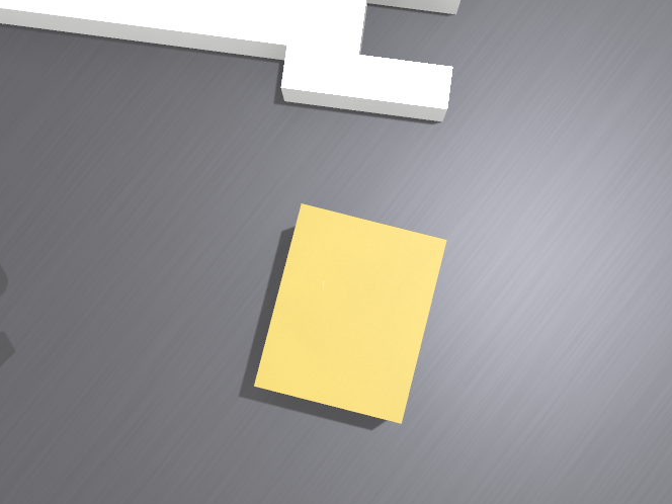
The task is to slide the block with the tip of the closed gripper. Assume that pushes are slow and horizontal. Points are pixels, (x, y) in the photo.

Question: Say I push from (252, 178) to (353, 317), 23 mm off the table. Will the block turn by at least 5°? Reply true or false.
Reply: true
